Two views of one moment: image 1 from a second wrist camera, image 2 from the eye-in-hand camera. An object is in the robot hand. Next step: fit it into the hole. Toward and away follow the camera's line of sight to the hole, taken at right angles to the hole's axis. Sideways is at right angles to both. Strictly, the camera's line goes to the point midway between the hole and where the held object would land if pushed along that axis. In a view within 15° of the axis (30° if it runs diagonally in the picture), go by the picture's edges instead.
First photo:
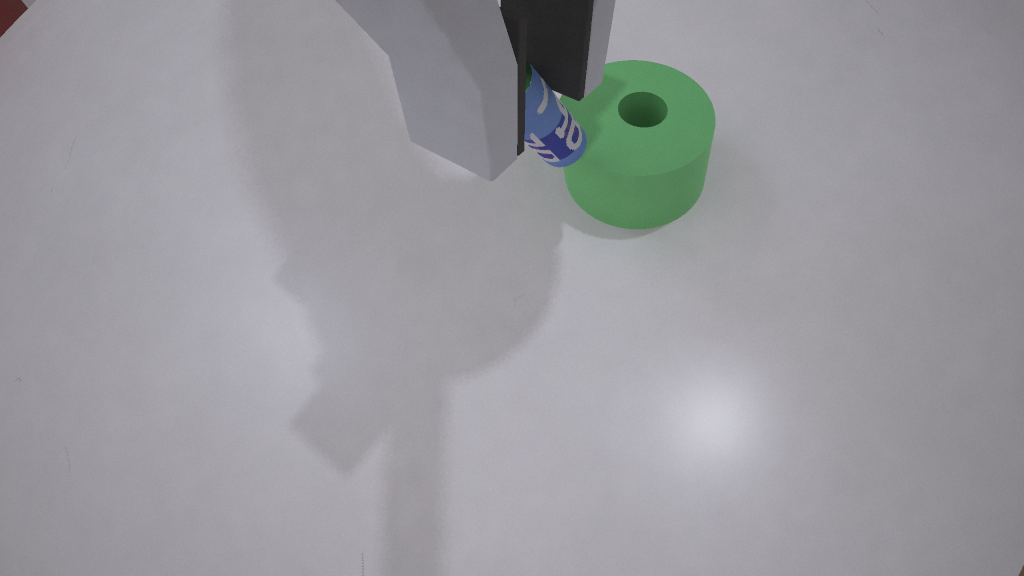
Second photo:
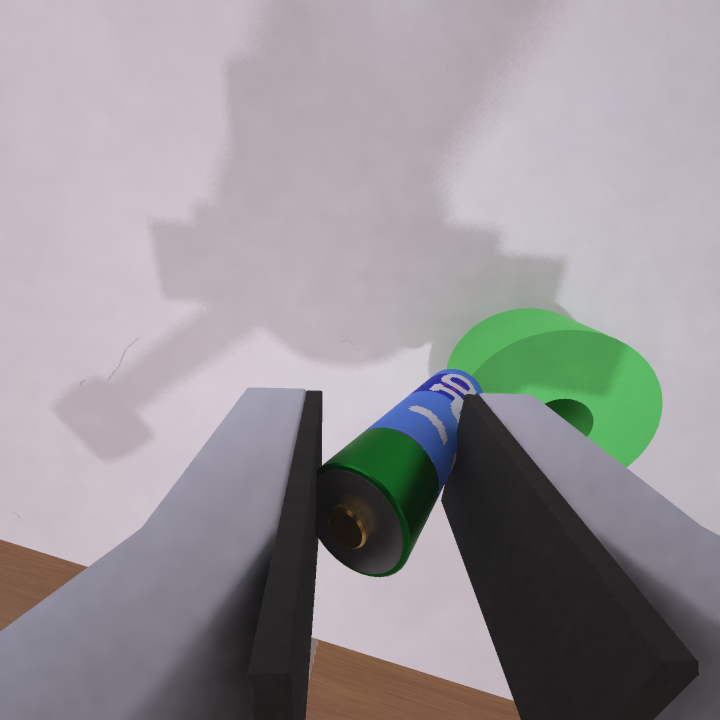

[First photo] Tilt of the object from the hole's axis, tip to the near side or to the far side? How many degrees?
Far side, 16°
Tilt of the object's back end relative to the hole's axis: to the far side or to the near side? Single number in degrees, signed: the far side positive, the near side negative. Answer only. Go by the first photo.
-16
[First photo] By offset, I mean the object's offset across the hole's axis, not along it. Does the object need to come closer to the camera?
No.
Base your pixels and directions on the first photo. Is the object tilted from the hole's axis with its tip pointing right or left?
Right
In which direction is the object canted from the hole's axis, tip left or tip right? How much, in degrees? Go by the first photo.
Right, 15°
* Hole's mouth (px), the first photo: [642, 109]
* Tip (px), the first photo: [563, 144]
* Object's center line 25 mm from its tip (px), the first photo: [527, 106]
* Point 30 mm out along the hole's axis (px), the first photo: [643, 36]
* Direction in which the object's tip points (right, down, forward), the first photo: [0.43, 0.16, 0.89]
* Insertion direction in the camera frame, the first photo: [0.17, 0.43, 0.89]
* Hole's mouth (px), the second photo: [560, 424]
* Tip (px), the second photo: [453, 395]
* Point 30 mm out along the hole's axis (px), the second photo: [633, 510]
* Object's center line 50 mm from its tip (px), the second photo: [351, 522]
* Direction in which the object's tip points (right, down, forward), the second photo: [0.51, -0.20, 0.84]
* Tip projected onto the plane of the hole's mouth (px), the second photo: [449, 381]
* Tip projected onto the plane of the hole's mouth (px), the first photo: [566, 164]
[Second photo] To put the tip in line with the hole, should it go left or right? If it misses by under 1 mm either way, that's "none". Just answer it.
Right
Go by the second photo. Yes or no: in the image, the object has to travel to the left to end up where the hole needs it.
No
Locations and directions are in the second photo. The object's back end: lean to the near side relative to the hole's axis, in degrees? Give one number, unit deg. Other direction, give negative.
+17
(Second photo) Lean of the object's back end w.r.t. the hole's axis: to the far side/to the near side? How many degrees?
Near side, 17°
